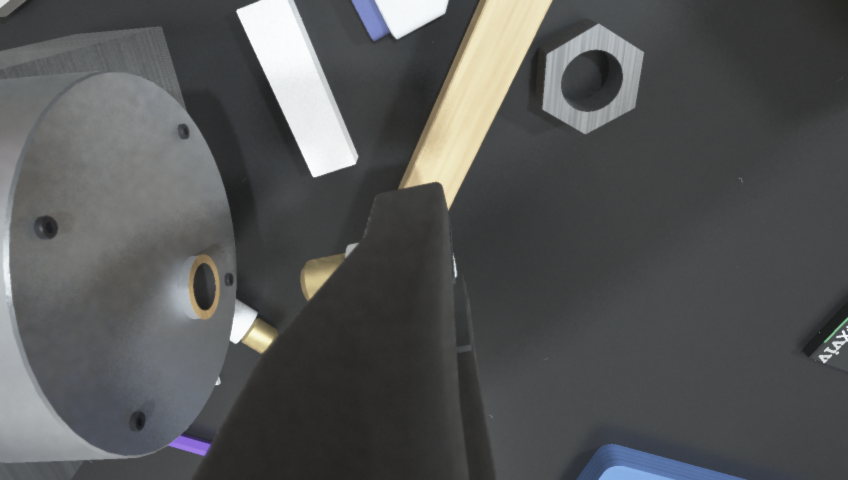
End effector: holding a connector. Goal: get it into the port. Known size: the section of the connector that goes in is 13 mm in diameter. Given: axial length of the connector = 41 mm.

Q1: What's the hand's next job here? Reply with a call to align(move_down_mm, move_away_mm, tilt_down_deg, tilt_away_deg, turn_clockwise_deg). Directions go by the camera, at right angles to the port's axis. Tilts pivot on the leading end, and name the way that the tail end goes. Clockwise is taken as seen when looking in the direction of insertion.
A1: align(-1.1, 1.8, 7, 3, 0)
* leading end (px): (306, 284)
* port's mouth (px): (204, 286)
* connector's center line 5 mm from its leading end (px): (324, 281)
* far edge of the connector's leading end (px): (312, 284)
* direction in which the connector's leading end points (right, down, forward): [-0.97, 0.20, 0.11]
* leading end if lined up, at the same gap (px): (308, 280)
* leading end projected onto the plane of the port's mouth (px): (202, 290)
